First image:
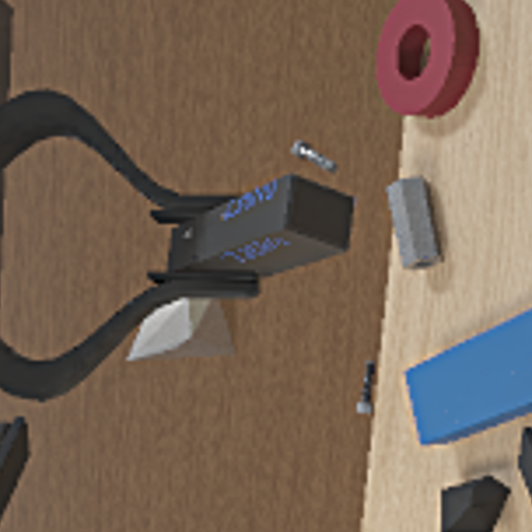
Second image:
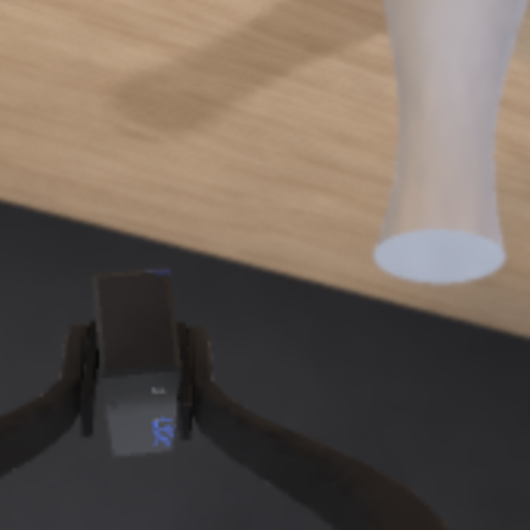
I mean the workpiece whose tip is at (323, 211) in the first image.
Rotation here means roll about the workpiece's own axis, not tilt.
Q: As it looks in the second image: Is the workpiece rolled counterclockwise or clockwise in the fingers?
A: counterclockwise
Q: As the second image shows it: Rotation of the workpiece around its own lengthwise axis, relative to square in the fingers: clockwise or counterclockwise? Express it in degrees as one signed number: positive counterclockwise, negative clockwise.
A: 6.8
